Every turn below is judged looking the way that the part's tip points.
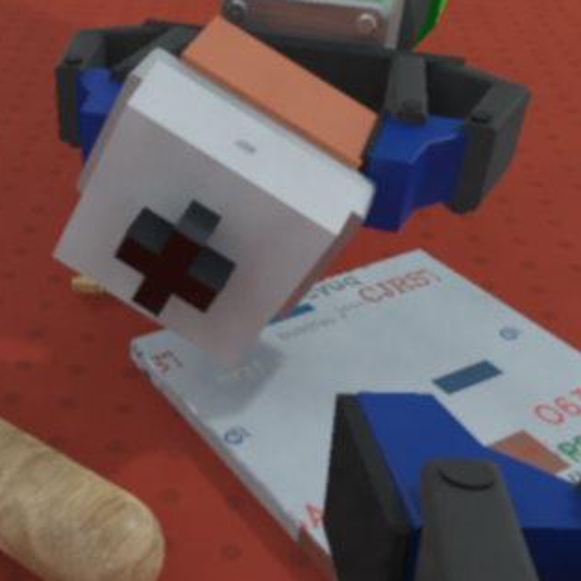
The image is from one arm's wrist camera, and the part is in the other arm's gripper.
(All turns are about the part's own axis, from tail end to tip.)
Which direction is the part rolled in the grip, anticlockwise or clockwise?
Anticlockwise

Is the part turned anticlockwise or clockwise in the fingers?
Anticlockwise

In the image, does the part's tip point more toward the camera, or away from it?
Toward
